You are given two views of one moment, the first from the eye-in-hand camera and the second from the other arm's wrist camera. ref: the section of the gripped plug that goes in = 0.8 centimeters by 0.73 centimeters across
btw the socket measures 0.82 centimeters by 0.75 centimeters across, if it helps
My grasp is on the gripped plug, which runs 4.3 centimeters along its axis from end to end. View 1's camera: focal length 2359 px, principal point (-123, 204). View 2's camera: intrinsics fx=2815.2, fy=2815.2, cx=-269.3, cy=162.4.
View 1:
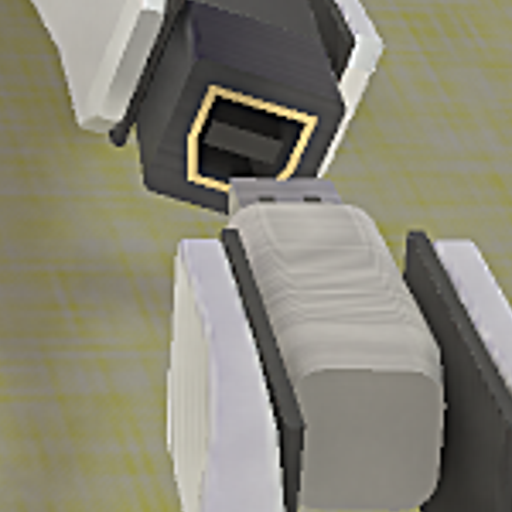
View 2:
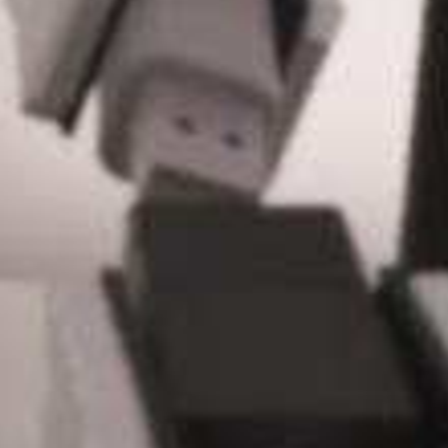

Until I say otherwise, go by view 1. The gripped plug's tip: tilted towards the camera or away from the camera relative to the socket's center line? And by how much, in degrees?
away, 9°
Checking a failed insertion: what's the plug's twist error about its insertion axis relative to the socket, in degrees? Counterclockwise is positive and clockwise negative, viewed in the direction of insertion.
18°
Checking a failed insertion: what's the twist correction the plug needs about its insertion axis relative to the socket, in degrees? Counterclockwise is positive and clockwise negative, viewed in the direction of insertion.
-18°
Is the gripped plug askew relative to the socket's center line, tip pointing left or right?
left
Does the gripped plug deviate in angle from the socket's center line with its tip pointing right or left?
left
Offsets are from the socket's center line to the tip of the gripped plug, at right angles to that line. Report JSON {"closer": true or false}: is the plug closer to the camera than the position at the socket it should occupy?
{"closer": false}
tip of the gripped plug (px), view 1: (277, 221)
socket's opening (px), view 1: (244, 146)
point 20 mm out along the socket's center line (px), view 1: (272, 259)
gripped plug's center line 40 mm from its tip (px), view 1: (356, 422)
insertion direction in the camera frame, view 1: [0.03, -0.46, 0.89]
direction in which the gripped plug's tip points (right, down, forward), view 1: [0.04, -0.31, 0.95]
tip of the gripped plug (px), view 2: (191, 219)
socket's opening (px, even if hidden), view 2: (230, 298)
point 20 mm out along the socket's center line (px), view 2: (201, 182)
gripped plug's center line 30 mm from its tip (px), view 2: (181, 20)
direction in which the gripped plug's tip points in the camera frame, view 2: [-0.12, 0.49, -0.86]
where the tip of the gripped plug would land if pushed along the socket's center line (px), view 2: (210, 297)
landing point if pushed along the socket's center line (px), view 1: (258, 150)
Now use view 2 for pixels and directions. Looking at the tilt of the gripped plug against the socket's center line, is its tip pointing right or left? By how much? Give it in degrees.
left, 5°
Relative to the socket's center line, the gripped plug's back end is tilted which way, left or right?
right
